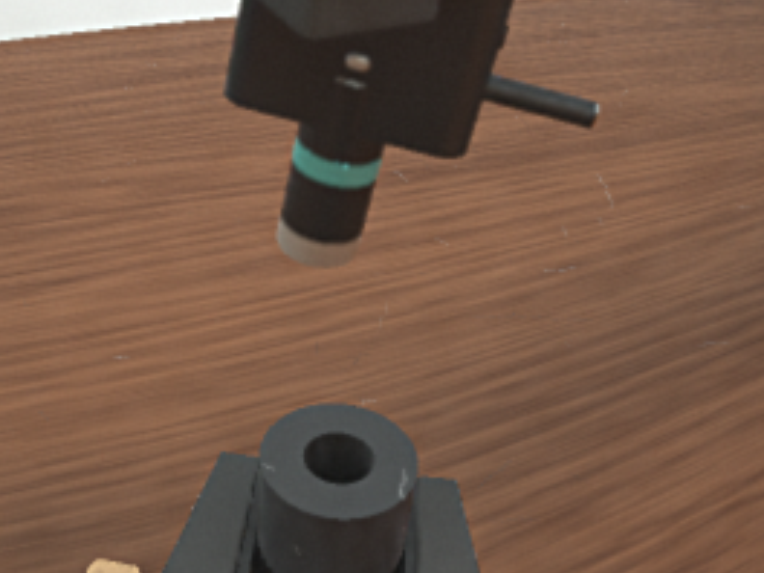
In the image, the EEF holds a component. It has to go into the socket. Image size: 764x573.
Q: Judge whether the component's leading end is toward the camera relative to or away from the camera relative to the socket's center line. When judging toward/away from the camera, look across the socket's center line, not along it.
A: toward

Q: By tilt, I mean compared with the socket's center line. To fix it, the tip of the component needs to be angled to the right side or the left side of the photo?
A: It needs to be angled to the right side.

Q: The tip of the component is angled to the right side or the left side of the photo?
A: It is angled to the left side.

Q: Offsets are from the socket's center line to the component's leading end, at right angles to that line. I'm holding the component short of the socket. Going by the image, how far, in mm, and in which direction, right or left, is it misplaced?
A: 2.8 mm, left

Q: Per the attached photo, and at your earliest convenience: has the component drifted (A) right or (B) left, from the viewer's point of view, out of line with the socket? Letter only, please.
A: B

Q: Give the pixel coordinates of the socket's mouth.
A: [339, 457]

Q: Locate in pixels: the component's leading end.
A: [316, 244]

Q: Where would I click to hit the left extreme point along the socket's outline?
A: [303, 454]

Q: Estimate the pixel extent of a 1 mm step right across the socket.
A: 13.1

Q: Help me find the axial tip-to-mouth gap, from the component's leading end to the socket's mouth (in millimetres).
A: 21.2 mm

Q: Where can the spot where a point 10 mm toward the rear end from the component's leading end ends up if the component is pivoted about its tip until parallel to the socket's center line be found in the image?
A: [330, 92]

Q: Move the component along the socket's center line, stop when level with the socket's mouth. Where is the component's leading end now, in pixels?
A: [299, 479]
